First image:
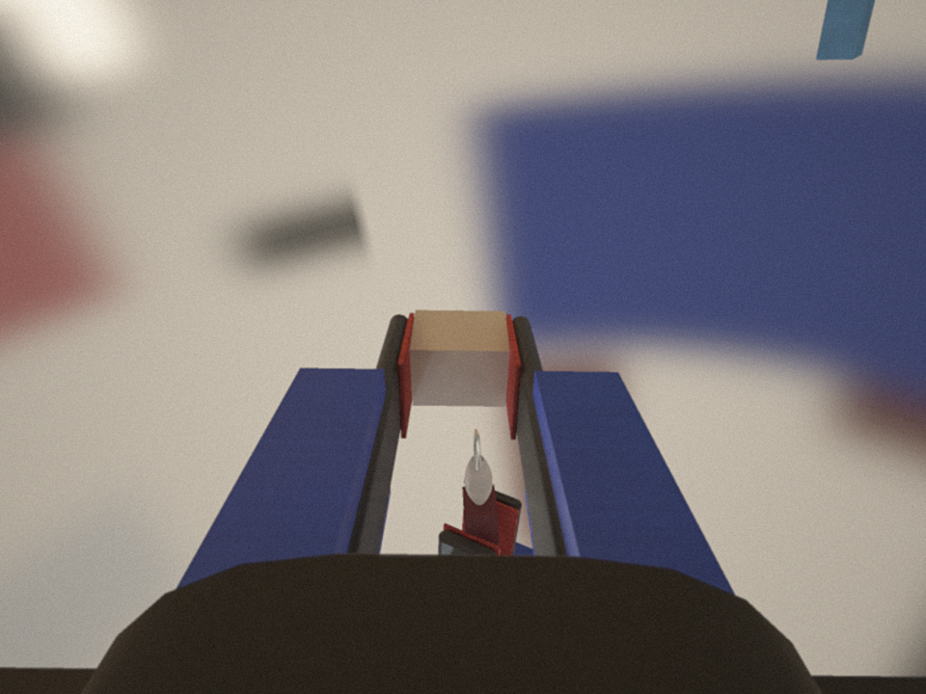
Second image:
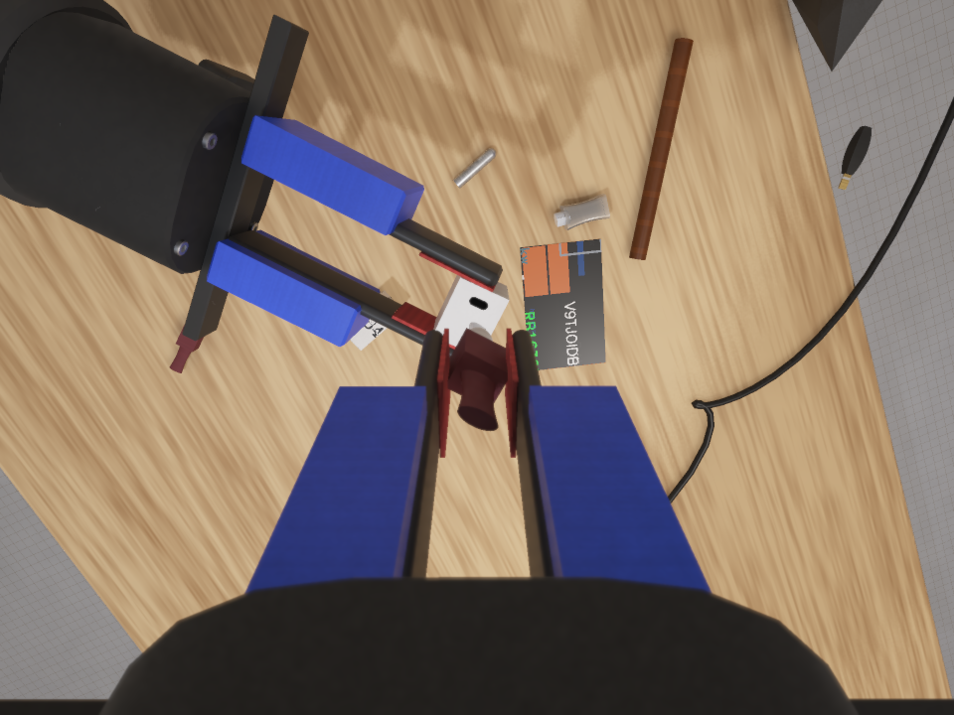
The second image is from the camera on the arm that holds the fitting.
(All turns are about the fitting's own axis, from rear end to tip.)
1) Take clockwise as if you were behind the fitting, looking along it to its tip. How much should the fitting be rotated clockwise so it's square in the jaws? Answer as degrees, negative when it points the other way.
-28
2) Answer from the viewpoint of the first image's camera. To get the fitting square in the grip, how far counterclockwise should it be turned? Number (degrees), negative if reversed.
-28
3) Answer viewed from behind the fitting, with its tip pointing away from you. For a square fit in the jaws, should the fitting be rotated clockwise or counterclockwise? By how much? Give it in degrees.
counterclockwise, 28°
